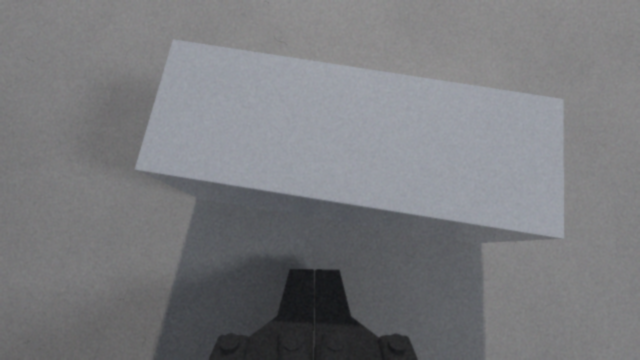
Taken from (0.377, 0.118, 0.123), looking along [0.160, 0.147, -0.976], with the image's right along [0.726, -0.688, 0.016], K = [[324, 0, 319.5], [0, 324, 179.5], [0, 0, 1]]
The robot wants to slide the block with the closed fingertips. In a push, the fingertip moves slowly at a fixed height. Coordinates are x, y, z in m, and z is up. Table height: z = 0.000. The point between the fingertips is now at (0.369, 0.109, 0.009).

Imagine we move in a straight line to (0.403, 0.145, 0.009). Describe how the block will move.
It slides, and turns clockwise by about 20° (seen from above).
